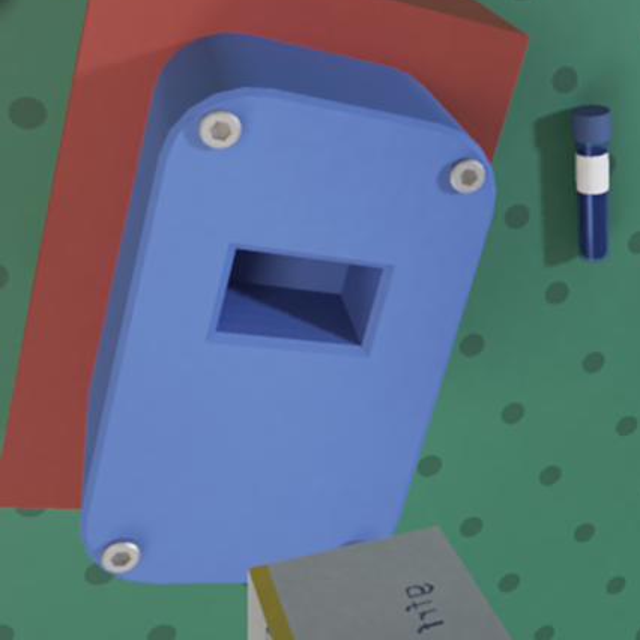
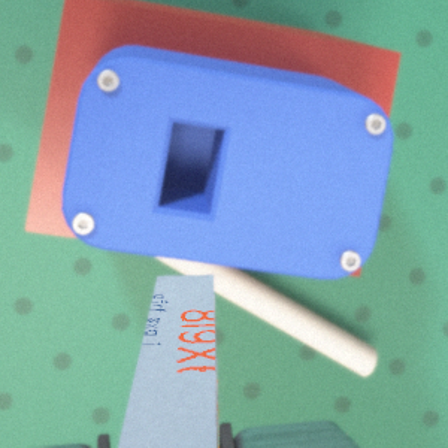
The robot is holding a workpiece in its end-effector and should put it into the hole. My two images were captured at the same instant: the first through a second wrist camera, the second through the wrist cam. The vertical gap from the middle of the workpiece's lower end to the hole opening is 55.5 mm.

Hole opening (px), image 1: (302, 303)
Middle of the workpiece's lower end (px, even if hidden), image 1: (343, 580)
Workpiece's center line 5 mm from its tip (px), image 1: (361, 621)
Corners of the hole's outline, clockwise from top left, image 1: (236, 251), (385, 271), (363, 350), (216, 335)
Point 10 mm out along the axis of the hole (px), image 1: (314, 340)
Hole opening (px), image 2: (192, 169)
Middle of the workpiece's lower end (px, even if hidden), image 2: (187, 329)
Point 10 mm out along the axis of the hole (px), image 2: (195, 183)
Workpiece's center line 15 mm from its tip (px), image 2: (182, 391)
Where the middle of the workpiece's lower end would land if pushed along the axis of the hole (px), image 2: (172, 194)
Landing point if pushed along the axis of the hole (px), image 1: (261, 274)
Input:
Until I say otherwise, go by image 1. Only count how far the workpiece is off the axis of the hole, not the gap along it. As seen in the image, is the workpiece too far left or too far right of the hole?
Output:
Too far left
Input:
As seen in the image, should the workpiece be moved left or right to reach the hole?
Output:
Right
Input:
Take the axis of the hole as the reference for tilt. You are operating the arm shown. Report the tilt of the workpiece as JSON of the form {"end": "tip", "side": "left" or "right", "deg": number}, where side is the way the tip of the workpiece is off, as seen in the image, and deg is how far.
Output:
{"end": "tip", "side": "left", "deg": 6}
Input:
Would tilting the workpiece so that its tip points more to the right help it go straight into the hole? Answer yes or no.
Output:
yes
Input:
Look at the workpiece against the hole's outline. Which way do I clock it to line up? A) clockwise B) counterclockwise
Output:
A
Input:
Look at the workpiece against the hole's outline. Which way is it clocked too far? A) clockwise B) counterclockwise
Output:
B
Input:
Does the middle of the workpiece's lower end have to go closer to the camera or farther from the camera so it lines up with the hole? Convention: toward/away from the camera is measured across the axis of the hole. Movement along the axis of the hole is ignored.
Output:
Farther
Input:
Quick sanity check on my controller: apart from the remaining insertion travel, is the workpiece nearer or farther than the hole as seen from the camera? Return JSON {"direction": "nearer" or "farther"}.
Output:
{"direction": "nearer"}
